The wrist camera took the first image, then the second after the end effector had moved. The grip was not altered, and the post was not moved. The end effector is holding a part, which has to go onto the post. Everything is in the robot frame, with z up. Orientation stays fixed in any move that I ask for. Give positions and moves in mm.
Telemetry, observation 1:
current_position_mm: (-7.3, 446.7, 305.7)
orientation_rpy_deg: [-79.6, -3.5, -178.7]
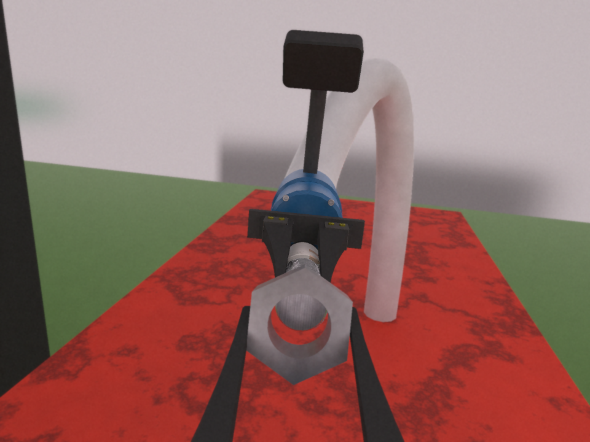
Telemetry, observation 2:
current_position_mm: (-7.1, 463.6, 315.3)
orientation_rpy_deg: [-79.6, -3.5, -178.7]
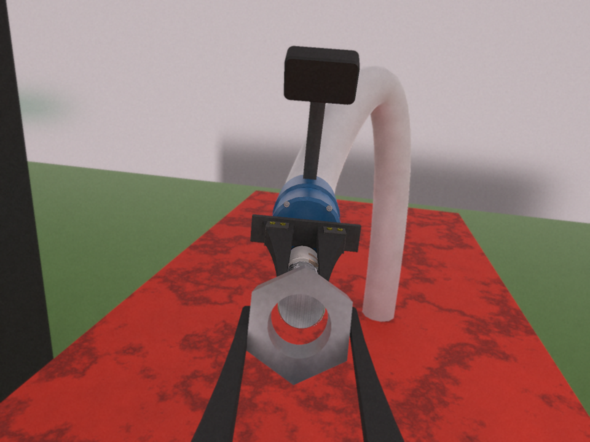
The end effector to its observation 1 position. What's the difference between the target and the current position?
(-0.2, -16.9, -9.6)
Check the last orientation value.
[-79.6, -3.5, -178.7]
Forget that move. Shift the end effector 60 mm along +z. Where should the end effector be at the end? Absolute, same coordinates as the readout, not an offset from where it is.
(-7.1, 463.6, 375.3)
